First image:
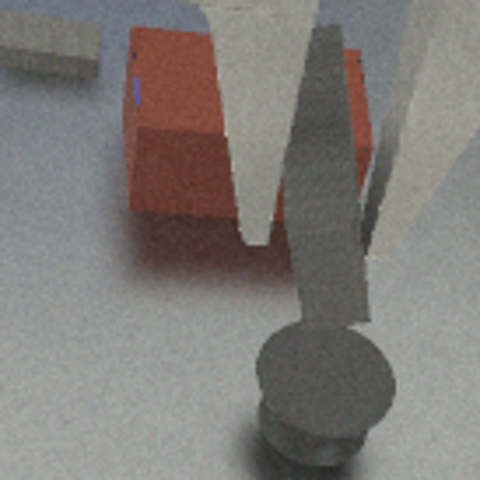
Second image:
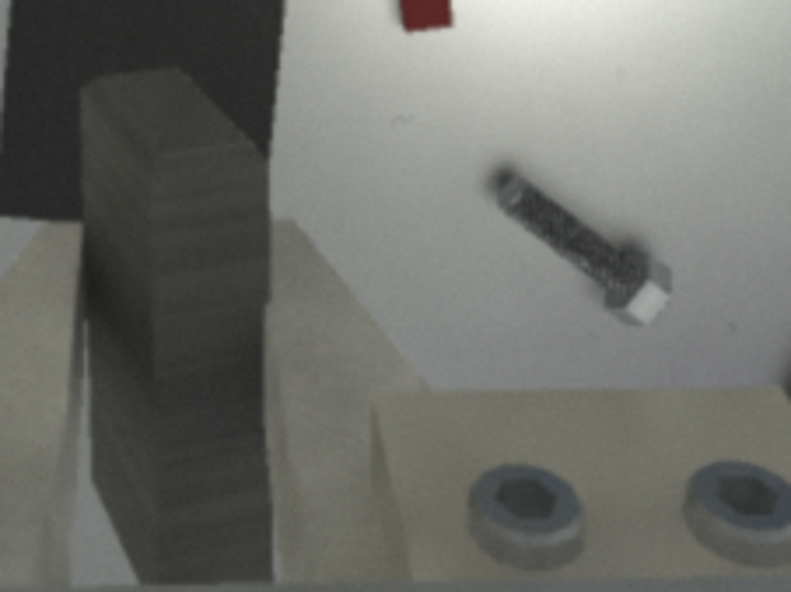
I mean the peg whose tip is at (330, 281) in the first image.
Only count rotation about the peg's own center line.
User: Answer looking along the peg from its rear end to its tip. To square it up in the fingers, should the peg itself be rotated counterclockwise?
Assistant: yes
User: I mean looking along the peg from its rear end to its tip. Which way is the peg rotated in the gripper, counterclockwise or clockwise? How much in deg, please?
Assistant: 18 deg clockwise
